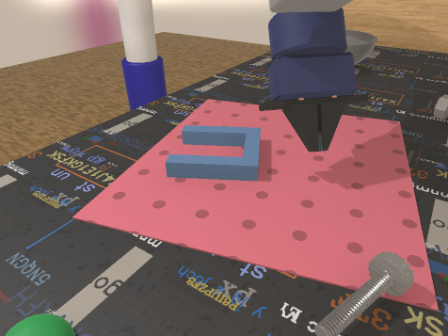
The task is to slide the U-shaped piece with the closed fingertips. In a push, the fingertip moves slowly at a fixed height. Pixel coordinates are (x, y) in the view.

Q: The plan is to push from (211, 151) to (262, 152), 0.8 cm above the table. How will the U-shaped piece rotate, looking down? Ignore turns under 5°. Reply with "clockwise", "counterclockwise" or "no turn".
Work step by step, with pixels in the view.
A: In the view, it goes mostly right.
The center of mass is at (225, 150).
The push's line passes through the center of mass.
Pushing right, through the center of mass, slides it with almost no turn.
Answer: no turn
